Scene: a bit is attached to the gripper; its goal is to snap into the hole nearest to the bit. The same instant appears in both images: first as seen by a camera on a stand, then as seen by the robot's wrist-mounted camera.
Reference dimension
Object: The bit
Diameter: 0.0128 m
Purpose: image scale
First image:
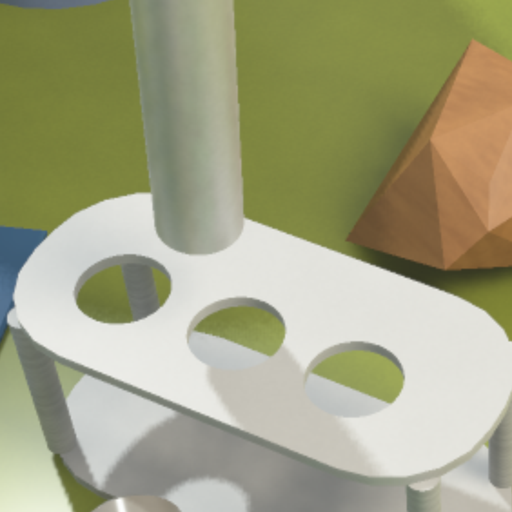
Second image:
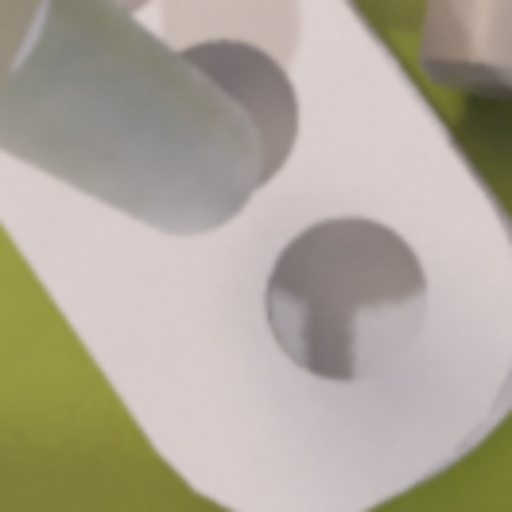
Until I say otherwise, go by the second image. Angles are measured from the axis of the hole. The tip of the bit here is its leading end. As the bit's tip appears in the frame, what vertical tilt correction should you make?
Tip tilted up
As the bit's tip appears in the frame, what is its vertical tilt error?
Tip tilted down
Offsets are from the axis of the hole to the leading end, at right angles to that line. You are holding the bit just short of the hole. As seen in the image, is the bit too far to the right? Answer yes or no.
Yes
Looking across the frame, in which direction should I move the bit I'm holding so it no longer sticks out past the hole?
To the left.
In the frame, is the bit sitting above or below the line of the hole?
Below
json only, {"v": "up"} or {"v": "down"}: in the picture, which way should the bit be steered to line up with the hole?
{"v": "up"}
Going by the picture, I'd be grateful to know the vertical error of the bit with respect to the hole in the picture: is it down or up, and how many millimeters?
Down, 6 mm
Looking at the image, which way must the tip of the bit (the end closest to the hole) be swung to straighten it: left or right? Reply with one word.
left
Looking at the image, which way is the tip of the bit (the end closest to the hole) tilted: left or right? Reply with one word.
right
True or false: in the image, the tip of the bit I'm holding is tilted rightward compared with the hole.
True
